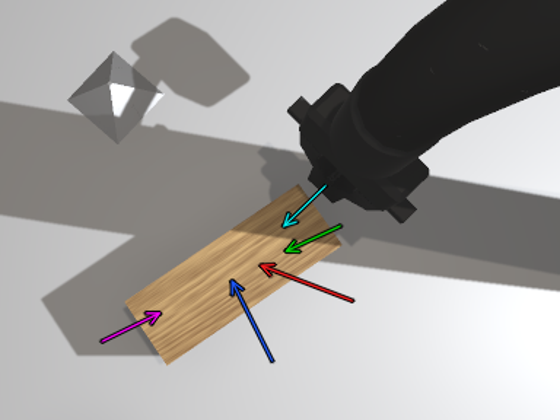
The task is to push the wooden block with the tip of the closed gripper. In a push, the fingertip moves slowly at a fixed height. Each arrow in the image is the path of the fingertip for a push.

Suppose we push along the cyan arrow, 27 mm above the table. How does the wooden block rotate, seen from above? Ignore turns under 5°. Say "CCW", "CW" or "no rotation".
no rotation
